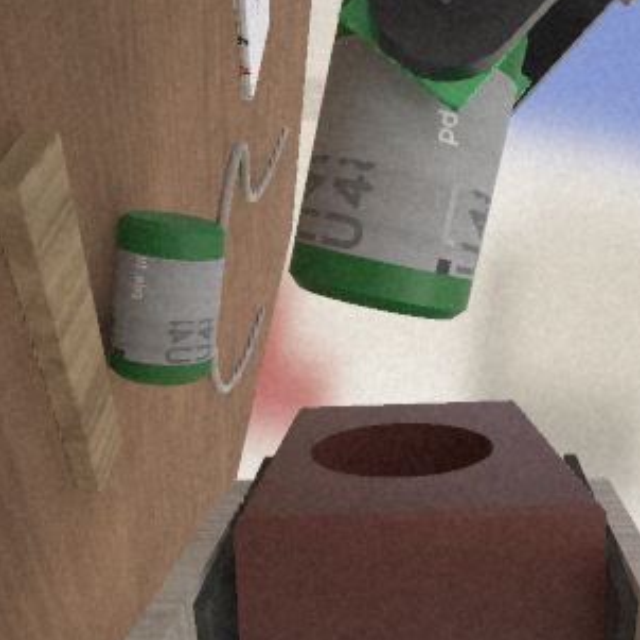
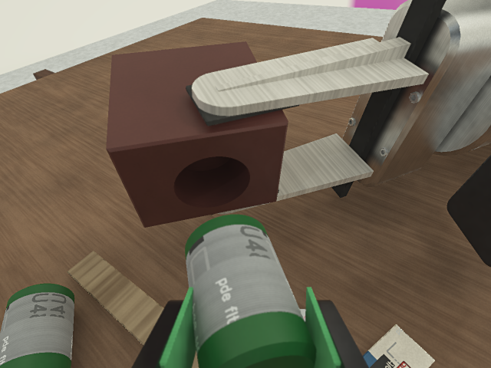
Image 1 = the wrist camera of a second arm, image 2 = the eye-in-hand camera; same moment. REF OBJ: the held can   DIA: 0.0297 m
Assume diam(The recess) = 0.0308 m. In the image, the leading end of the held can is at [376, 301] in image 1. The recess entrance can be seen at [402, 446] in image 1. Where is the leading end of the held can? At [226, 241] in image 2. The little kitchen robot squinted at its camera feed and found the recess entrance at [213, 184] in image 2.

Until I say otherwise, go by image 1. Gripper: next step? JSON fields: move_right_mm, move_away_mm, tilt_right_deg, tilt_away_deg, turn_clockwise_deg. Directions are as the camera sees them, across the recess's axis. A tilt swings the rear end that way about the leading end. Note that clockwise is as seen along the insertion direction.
{"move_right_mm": 3.7, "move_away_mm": 0.1, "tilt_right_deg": -14, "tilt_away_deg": 1, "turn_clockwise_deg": 0}
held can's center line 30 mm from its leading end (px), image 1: [415, 119]
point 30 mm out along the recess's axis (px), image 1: [398, 268]
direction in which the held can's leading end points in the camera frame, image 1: [-0.22, 0.97, 0.10]
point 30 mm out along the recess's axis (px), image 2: [228, 250]
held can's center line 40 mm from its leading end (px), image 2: [256, 353]
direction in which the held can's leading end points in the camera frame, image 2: [-0.26, -0.58, 0.77]
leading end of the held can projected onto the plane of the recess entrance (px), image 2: [214, 190]
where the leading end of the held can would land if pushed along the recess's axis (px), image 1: [380, 447]
